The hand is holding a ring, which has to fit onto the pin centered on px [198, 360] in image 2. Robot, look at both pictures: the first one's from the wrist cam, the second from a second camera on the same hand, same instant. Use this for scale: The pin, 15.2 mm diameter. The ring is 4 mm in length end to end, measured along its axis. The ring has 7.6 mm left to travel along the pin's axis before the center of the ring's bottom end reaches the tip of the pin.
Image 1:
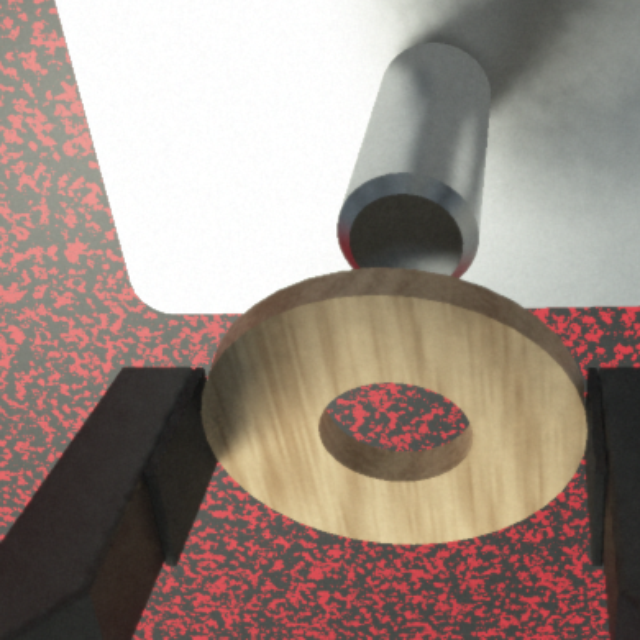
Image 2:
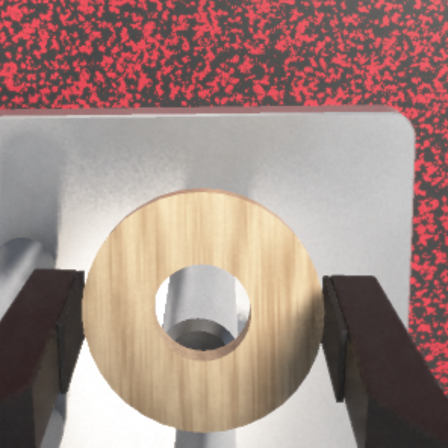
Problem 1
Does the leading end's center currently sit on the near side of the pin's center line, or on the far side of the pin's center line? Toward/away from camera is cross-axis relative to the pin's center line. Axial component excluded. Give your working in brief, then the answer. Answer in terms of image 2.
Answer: Image 2: leading end at (202, 304), pin at (198, 360)
Image 1: leading end at (400, 404), pin at (406, 243)
Let g be the gap along the axis, d the offset away from image 2's camera, and s the offset to the right in image 2
s ≈ 0.3 mm
In image 2 it looks -8.9 mm out along the axis: 0.54 g + 0.84 d = -8.9
In image 1 it looks 16.8 mm out along the axis: 0.53 g - 0.83 d + 0.16 s = 16.8
Solving: g = 7.5 mm, d = -15.4 mm
So: Near side

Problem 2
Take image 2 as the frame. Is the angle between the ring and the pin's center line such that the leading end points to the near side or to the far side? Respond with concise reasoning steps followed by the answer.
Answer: If it were straight, the ring would be seen about 28° from end-on
It's seen about 19° from end-on
Its rear end leans 28 - 19 = 9° to the near side, so its leading end points to the far side
So: Far side

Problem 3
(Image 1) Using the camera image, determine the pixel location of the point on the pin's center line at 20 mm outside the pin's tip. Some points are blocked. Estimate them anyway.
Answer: (382, 362)

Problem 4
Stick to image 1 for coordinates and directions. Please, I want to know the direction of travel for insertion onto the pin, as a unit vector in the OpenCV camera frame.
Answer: [0.00, -0.52, 0.85]

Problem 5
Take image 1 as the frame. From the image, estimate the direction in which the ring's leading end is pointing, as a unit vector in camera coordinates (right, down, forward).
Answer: [0.00, -0.65, 0.76]

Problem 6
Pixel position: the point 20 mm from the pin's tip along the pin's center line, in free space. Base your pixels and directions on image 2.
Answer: (195, 435)

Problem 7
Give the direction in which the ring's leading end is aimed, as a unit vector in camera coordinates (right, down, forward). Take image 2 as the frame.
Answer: [0.05, -0.02, 1.00]

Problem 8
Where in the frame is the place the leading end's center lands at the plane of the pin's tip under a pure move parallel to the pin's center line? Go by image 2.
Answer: (203, 283)

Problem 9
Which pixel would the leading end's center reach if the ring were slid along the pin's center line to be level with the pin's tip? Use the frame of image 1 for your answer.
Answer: (407, 359)
